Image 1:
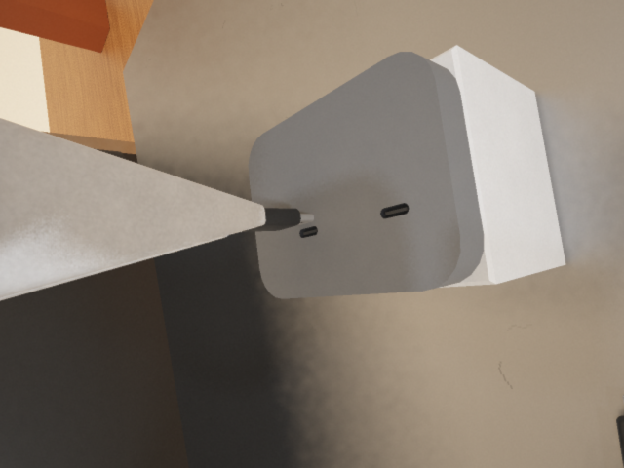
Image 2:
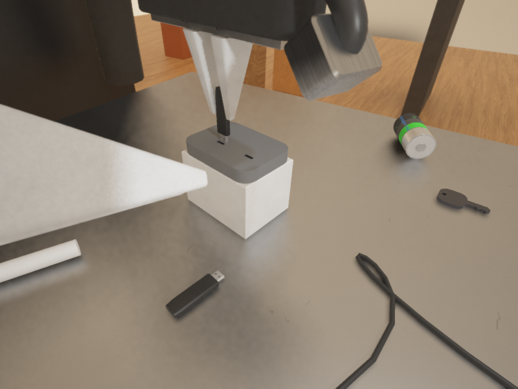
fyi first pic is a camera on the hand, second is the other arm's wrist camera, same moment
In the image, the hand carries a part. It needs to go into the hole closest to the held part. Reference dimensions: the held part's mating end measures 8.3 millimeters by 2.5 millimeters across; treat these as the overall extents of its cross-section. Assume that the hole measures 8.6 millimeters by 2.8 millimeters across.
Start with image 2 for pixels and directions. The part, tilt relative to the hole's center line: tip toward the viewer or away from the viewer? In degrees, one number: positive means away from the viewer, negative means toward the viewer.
0
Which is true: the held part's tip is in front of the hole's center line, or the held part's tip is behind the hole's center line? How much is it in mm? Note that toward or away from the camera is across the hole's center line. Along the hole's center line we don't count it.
2.8 mm behind
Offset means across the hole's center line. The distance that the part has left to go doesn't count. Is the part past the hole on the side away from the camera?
Yes
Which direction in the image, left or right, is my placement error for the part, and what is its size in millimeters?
Right, 2.8 mm
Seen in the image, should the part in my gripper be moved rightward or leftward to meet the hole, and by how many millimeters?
Leftward, 2.8 mm
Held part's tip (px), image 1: (305, 219)
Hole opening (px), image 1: (308, 232)
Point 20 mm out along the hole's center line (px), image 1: (252, 234)
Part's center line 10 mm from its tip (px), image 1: (279, 219)
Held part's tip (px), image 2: (224, 140)
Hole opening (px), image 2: (220, 142)
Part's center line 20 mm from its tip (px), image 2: (223, 118)
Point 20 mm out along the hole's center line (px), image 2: (219, 120)
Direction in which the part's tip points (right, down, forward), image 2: [-0.02, 0.79, 0.61]
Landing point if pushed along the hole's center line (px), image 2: (224, 141)
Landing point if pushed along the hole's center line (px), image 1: (306, 219)
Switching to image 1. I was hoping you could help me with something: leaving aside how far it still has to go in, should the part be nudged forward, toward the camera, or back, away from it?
forward
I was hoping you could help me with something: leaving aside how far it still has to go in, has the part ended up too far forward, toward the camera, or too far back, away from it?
back
